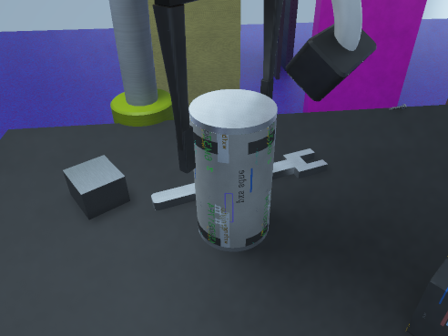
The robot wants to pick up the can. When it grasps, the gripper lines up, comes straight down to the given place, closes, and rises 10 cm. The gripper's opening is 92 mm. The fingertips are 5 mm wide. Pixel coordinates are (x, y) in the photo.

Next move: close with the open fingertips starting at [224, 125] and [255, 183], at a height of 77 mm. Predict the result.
It's held firmly, and lifts cleanly.
